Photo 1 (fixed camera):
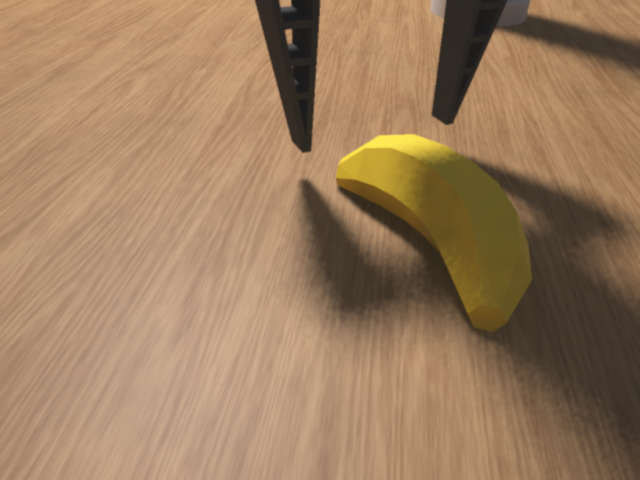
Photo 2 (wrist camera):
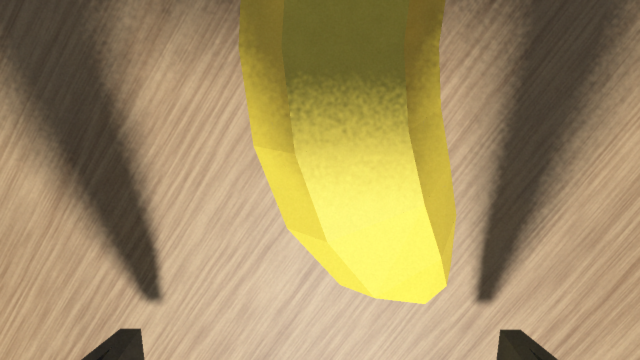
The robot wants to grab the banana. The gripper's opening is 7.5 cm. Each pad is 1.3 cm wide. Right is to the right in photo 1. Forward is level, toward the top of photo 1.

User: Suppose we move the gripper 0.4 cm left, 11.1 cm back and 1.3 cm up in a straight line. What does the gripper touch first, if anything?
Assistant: The banana
